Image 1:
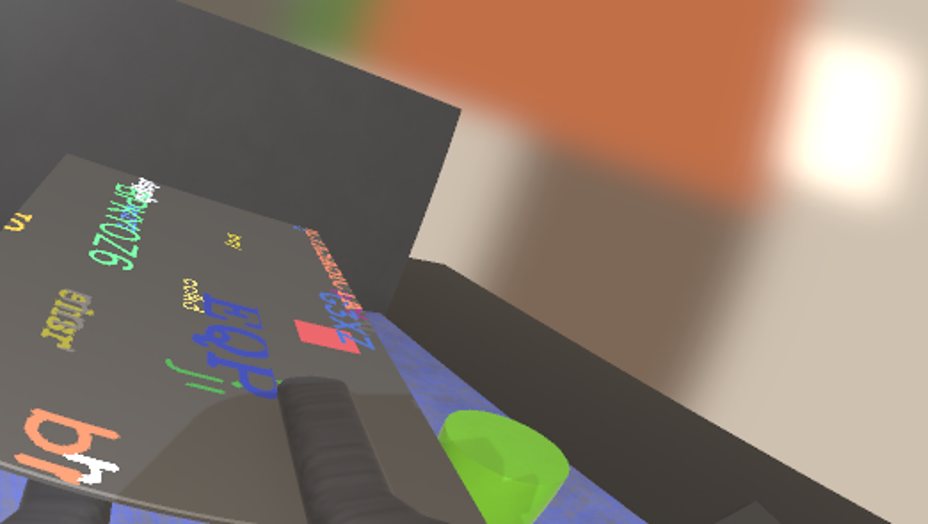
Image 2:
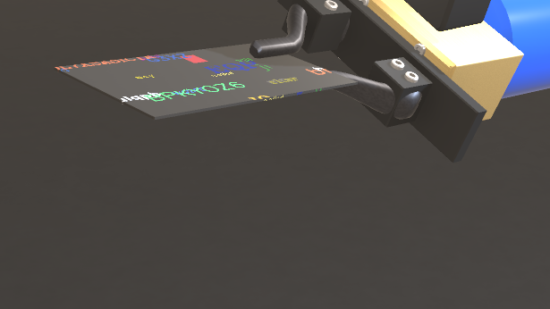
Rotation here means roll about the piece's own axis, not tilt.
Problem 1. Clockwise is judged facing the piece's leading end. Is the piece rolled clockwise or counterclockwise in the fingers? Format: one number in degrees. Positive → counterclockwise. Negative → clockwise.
20
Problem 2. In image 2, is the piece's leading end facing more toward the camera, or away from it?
Toward
